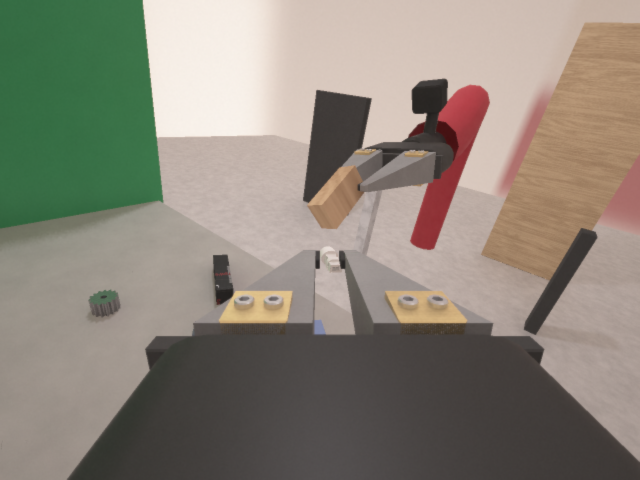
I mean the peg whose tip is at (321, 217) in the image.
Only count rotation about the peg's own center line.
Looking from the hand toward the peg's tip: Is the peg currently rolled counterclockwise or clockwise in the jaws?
Clockwise
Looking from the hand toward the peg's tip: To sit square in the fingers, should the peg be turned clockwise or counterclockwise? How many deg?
Counterclockwise, 13°
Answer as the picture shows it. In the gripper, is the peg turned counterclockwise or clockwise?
Counterclockwise
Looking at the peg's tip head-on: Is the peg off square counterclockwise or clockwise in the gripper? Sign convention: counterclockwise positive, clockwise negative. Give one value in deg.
13
